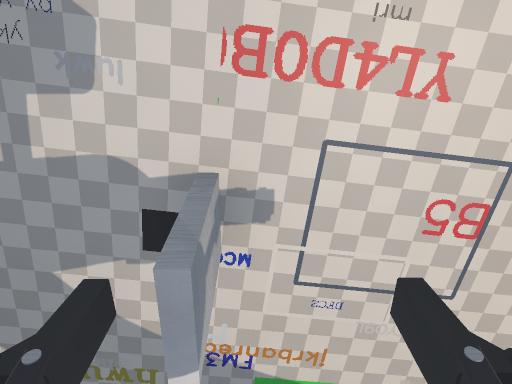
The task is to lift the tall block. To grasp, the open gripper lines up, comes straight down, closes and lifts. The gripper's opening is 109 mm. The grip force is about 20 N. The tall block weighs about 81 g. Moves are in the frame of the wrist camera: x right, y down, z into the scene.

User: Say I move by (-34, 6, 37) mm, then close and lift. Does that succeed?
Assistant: Yes

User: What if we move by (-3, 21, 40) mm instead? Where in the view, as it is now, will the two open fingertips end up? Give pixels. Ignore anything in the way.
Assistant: (141, 313) and (354, 312)

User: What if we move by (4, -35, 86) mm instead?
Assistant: (178, 201) and (344, 201)

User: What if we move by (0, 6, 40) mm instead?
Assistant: (147, 282) and (360, 281)

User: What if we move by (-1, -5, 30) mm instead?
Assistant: (139, 267) and (365, 266)
